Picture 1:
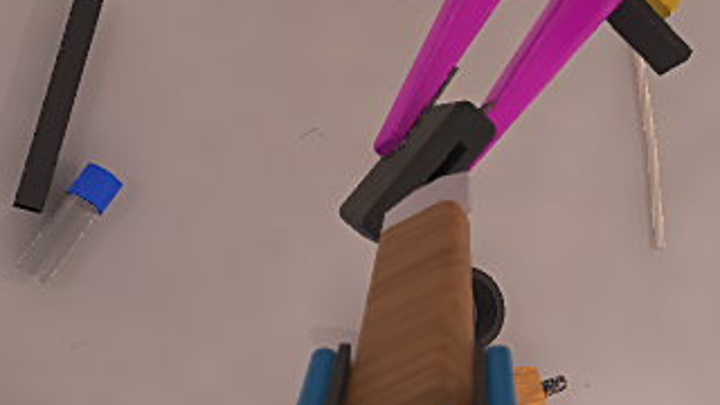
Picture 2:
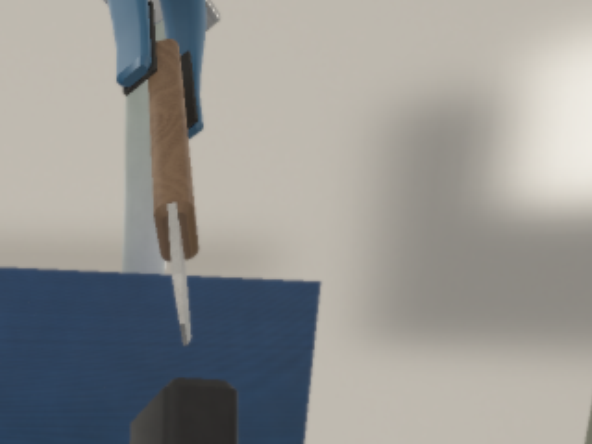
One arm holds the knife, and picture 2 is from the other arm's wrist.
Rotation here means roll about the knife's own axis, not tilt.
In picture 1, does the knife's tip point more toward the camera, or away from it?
away

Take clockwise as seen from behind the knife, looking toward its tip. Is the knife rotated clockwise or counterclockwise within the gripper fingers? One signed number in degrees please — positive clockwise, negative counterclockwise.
-28

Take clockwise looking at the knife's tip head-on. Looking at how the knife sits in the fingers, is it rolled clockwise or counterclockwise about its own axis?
clockwise
